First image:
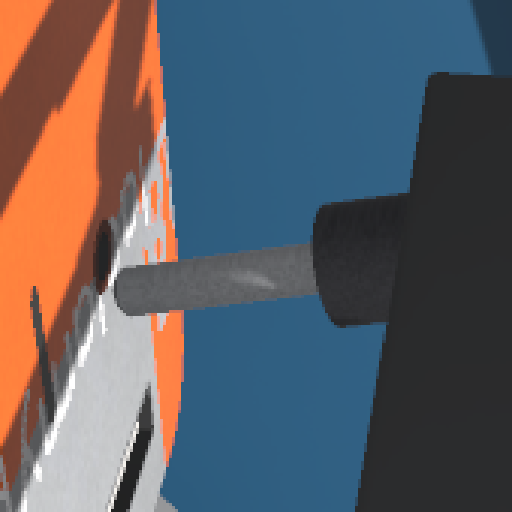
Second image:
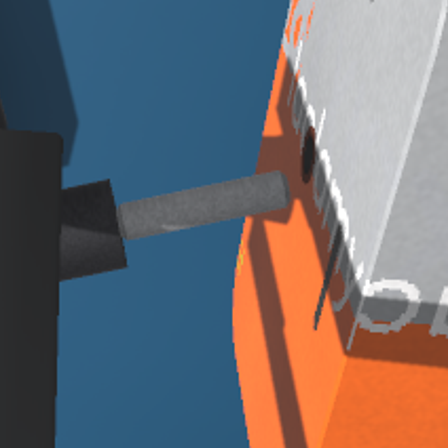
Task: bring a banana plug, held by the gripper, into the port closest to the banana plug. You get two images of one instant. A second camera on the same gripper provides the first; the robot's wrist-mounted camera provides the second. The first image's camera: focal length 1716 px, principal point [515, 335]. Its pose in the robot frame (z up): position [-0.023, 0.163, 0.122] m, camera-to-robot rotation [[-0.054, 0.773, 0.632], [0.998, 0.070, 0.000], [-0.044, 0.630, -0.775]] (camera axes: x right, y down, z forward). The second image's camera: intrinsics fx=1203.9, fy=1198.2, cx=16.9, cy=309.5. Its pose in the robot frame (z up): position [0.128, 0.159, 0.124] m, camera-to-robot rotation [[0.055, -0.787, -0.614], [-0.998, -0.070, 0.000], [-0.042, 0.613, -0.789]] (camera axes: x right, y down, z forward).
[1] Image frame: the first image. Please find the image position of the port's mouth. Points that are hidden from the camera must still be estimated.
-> [103, 256]
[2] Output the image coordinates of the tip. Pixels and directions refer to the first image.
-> [121, 293]
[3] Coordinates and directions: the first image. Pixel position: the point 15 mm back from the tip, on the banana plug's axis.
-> [298, 270]
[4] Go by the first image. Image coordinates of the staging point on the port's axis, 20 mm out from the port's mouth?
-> [345, 273]
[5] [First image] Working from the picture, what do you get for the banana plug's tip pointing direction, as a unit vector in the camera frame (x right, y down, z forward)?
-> [-0.97, 0.11, 0.23]
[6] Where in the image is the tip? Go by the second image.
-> [287, 187]
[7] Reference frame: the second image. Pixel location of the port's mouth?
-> [308, 155]
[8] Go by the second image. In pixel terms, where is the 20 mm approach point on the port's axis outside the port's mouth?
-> [123, 142]
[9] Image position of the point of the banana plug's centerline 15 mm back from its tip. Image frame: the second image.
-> [146, 217]
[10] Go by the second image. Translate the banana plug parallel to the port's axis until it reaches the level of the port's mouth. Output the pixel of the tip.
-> [315, 189]
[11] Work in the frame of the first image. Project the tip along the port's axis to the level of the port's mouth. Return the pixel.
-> [85, 290]
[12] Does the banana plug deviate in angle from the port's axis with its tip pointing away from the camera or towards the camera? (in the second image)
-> towards
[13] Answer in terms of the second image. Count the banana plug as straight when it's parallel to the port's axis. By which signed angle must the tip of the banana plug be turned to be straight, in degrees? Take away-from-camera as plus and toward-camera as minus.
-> +5°
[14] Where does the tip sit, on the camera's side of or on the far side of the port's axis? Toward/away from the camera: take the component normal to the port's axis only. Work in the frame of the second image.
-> camera's side
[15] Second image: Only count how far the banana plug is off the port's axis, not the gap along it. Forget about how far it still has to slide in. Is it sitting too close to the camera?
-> Yes
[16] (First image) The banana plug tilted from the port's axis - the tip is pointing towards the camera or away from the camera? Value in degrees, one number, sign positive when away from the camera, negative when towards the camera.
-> 13
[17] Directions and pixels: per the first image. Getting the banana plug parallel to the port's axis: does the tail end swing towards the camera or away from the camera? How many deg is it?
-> 13° away
